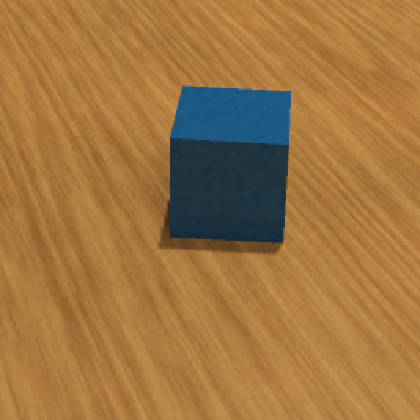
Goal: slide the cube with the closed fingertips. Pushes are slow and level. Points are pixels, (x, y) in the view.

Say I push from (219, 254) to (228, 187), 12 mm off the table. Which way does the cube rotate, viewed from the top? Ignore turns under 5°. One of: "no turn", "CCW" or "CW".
no turn

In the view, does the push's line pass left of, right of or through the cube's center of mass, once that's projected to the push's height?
Through it

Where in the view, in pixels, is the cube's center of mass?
(231, 162)

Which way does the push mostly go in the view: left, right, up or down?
up
